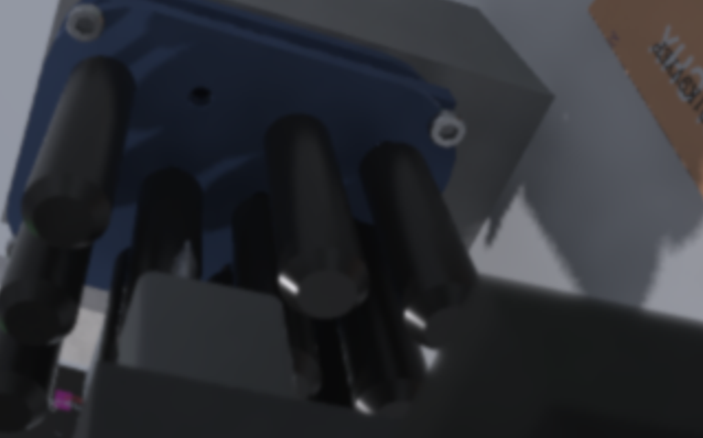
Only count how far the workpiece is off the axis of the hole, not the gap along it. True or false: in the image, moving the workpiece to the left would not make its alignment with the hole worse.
False
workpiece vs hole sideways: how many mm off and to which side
1 mm, left
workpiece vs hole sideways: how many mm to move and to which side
1 mm, right
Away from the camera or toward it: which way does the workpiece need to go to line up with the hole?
toward
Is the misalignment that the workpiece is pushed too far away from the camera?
Yes
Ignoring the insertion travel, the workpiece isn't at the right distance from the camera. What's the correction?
Bring it closer to the camera.
